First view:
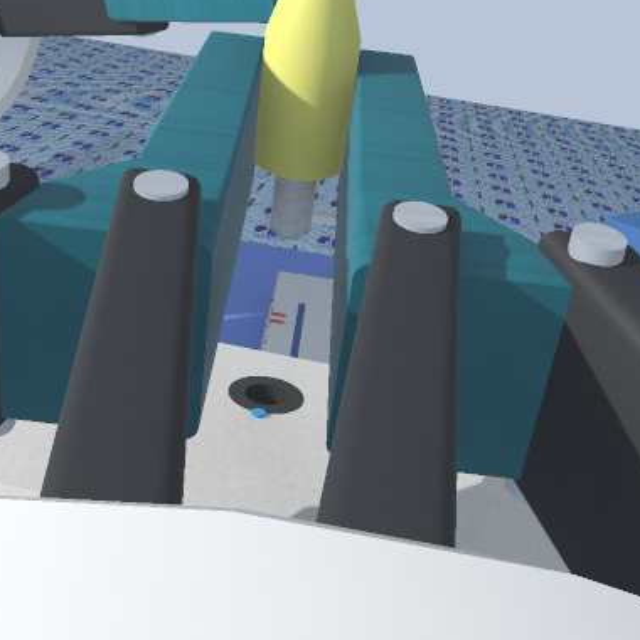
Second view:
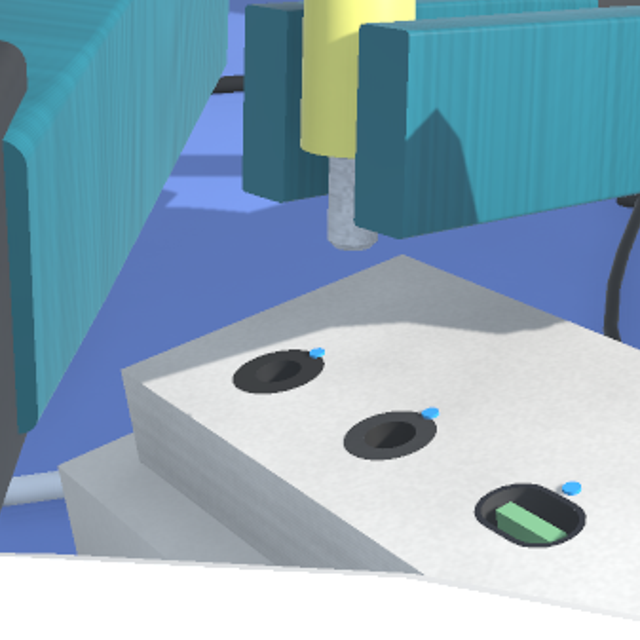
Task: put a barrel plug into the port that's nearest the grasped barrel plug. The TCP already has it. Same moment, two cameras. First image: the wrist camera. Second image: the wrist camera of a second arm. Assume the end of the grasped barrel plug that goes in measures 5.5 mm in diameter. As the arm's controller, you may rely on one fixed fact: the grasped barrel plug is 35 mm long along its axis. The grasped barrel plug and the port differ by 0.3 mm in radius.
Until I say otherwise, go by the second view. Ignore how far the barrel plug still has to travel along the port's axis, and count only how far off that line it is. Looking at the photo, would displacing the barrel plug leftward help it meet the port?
No

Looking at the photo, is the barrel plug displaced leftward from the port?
Yes

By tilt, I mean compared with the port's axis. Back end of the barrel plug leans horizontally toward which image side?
Right

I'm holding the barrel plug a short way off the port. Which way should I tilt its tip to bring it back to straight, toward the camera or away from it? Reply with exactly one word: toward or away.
away

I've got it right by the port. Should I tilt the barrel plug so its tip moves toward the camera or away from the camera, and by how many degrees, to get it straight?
Tip away from the camera, 6°

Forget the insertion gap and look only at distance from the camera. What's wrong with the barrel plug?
Too close to the camera.

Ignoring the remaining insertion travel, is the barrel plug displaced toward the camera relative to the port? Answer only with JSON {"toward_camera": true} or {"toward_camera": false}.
{"toward_camera": true}
